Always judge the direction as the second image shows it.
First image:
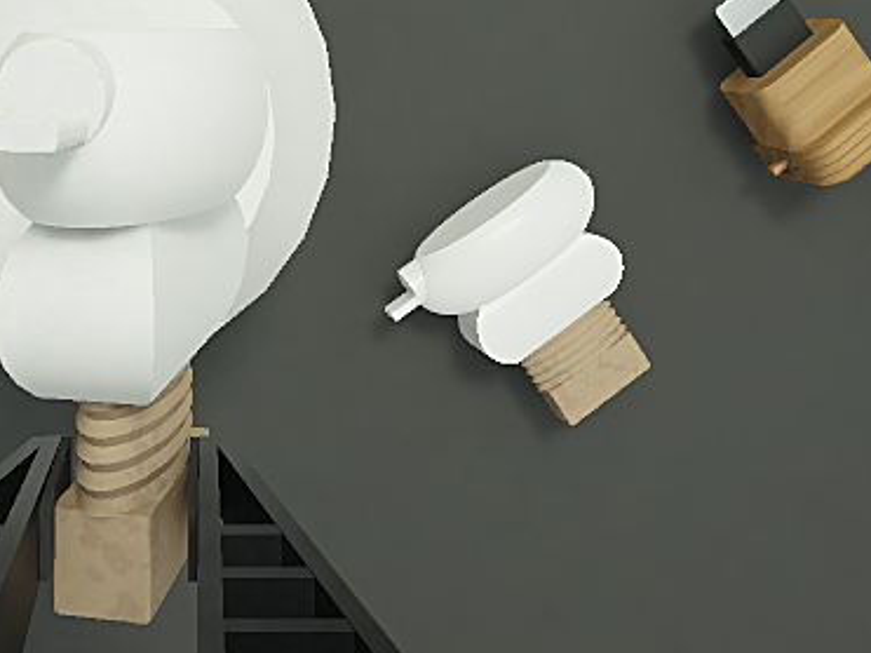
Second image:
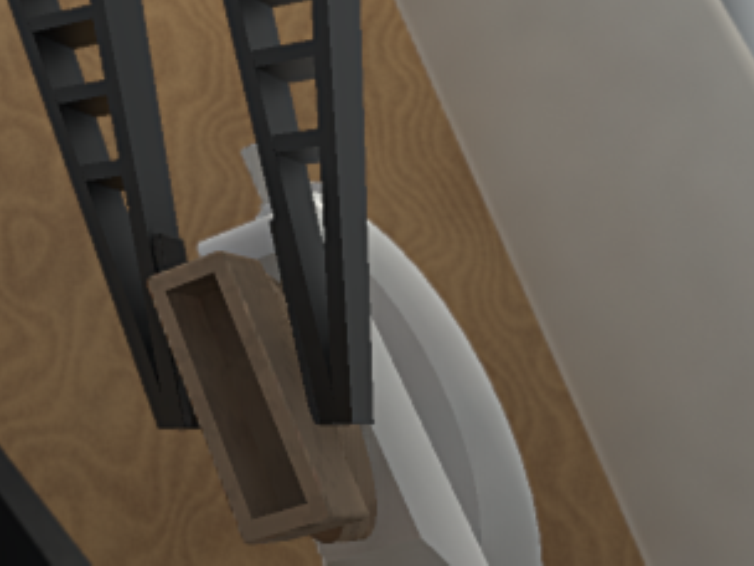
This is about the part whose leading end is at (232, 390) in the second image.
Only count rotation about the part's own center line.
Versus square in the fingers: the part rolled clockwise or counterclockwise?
counterclockwise

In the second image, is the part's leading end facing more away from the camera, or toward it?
toward

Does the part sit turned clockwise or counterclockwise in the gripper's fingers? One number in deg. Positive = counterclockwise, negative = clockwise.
13.3
